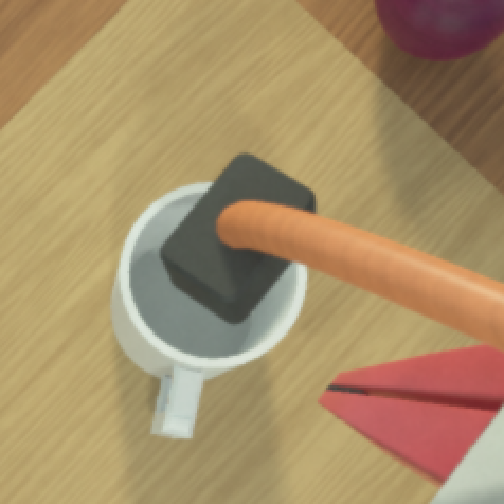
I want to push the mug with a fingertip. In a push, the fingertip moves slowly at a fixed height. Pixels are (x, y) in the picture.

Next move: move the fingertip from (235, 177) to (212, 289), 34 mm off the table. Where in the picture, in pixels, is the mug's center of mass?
(192, 309)

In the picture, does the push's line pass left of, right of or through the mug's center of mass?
Right of it

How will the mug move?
It slides, and turns clockwise by about 25° (seen from above).
